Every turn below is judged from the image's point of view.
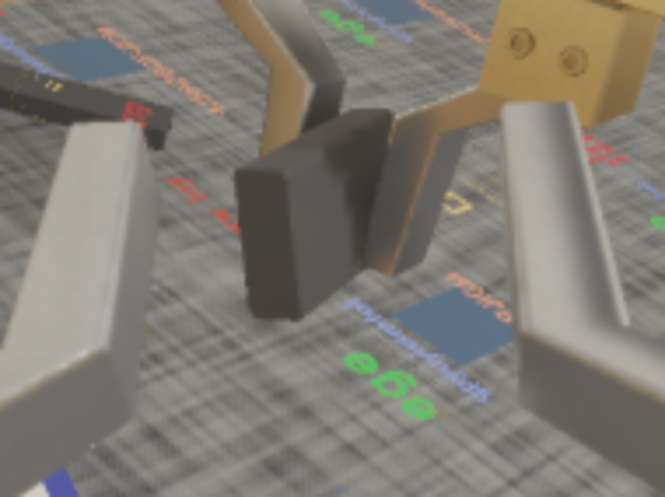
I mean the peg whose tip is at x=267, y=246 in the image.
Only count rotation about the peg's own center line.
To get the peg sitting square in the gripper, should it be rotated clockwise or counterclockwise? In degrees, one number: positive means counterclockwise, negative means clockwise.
-18
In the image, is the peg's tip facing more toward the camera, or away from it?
Toward
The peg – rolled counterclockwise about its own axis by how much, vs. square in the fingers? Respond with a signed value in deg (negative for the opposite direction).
+18
